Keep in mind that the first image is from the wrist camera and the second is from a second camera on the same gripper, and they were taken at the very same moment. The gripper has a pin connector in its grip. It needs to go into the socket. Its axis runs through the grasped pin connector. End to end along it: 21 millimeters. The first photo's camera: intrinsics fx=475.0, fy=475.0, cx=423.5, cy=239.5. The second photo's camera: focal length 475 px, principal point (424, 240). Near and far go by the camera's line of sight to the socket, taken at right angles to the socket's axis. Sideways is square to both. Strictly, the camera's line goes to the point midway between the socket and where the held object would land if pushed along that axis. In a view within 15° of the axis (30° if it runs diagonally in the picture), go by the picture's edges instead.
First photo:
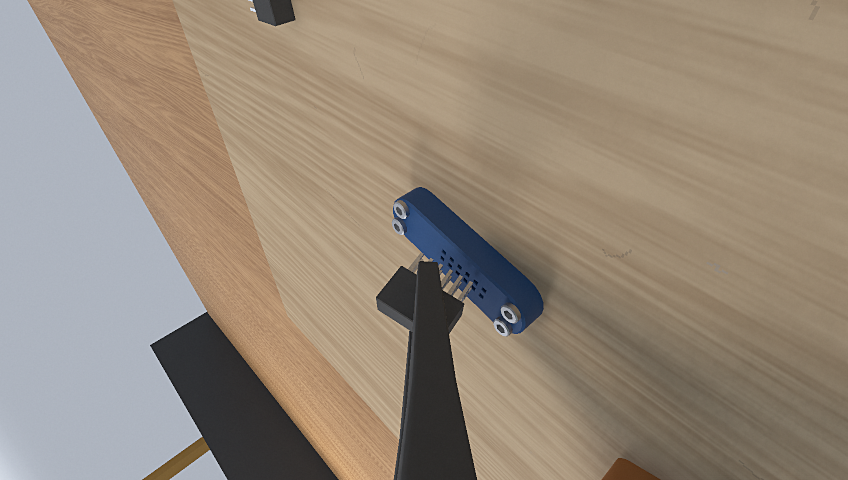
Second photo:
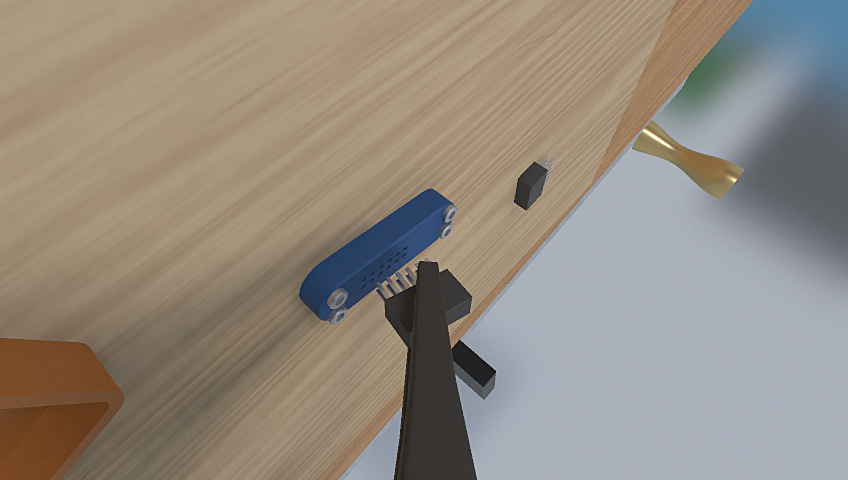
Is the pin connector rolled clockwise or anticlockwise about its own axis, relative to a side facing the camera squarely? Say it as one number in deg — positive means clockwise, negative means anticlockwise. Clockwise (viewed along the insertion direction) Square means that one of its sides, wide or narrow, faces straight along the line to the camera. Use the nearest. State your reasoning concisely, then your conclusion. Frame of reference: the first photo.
Across its leading end, its midline runs from (420, 256) to (472, 286)
Square to the camera, that would run from (421, 252) to (470, 289)
So it's rolled about 14° anticlockwise
So: -14
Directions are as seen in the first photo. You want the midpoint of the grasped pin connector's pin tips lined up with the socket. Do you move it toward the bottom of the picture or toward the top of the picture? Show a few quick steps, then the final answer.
Leading end at (446, 270), socket at (462, 273)
Gap along the axis ≈ 4.5 mm
Pushed straight in, it lands at (456, 263)
Its miss has a component of 11.9 px toward the top of the picture
Scale that way ≈ 3.24 px/mm
Offset = 11.9 / 3.24 = 3.7 mm
So: down
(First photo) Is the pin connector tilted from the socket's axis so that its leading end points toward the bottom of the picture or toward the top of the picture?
up
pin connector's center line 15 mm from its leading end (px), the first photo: (418, 308)
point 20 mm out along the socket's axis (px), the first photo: (414, 309)
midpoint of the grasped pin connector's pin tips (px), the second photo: (402, 274)
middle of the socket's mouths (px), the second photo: (385, 267)
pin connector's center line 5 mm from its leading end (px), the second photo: (410, 285)
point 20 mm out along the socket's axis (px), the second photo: (433, 309)
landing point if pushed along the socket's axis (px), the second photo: (391, 265)
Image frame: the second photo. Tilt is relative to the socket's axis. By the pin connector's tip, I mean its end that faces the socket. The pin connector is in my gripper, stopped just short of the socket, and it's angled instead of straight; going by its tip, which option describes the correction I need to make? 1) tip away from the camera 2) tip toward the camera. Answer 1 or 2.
2
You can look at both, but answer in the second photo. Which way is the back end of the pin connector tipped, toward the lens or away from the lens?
Toward the lens
